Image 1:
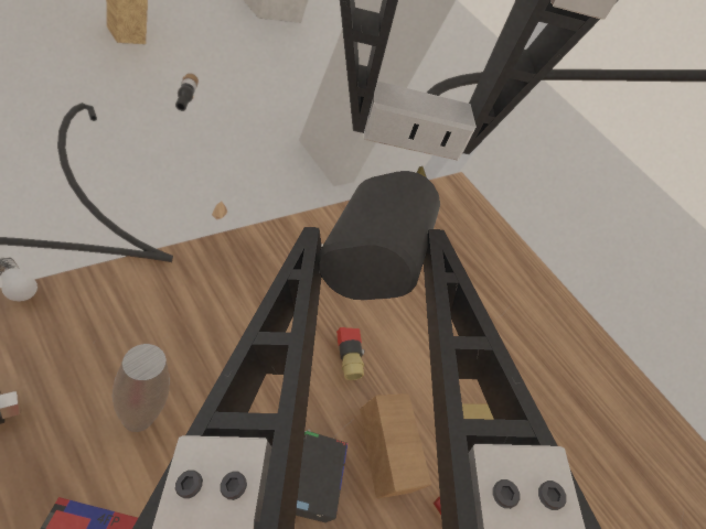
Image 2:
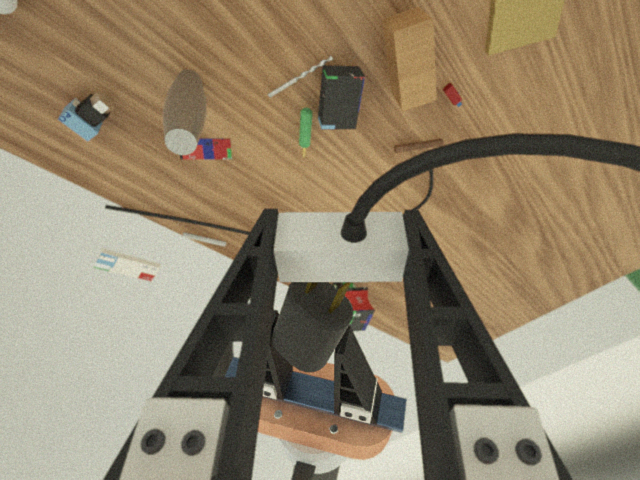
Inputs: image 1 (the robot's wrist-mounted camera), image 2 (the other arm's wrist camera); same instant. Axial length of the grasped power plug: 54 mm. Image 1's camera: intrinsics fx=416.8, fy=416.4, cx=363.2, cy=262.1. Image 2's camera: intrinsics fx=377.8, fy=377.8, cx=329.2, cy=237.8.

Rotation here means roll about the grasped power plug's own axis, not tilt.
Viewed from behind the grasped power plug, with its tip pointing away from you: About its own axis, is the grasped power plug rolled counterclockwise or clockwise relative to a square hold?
counterclockwise
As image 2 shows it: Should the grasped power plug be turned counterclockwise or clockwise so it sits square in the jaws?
counterclockwise
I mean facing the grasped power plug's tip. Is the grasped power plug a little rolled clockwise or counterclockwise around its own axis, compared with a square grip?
clockwise
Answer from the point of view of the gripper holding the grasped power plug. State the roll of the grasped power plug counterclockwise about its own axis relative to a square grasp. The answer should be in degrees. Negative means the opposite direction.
23
